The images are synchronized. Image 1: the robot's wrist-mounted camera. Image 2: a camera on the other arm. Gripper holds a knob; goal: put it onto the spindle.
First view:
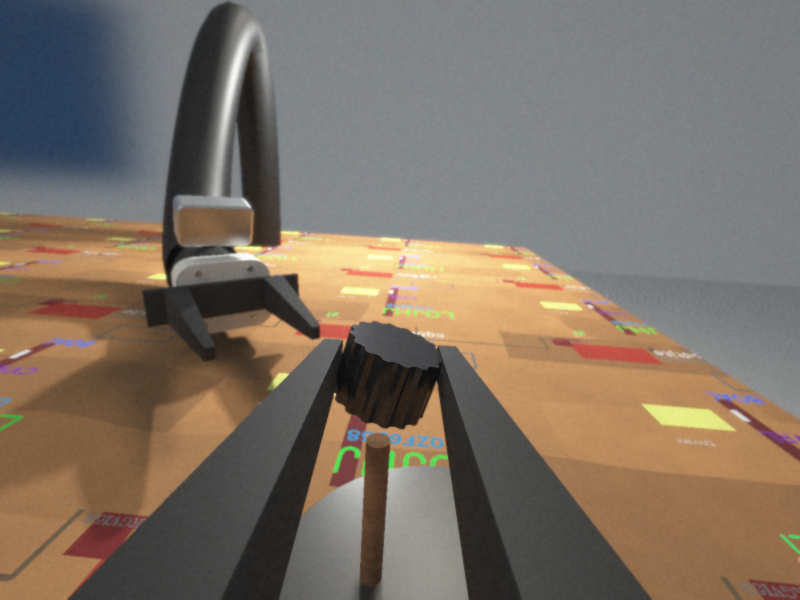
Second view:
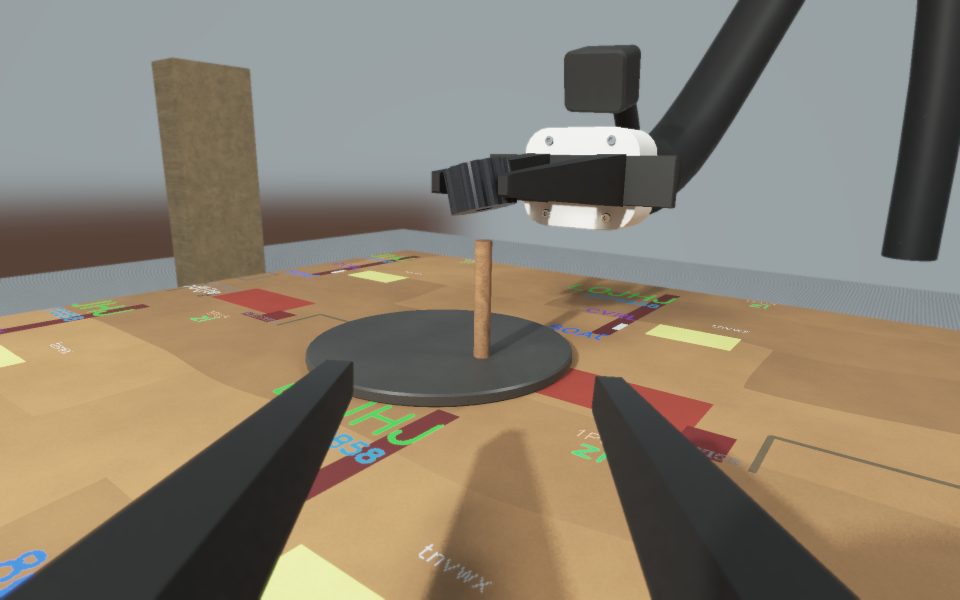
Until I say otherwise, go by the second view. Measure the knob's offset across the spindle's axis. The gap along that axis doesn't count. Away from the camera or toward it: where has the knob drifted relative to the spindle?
Toward it
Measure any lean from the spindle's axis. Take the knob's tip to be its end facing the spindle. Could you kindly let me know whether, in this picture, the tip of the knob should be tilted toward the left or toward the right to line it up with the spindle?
The tip should be tilted toward the left.
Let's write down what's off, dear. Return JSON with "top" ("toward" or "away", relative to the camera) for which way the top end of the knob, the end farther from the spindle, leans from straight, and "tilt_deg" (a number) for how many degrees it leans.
{"top": "away", "tilt_deg": 8.8}
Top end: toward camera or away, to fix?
toward
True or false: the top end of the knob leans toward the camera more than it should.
False
